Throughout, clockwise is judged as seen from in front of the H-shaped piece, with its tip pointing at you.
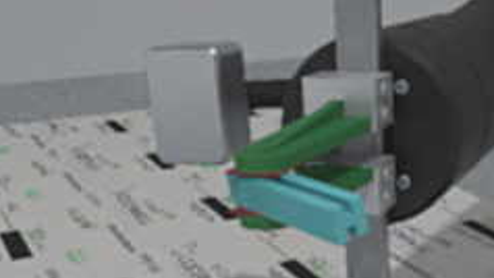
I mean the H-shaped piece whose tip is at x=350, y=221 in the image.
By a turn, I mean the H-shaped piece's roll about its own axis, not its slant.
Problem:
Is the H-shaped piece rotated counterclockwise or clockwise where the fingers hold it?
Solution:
Counterclockwise

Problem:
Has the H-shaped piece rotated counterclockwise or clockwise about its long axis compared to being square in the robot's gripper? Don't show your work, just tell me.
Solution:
Counterclockwise
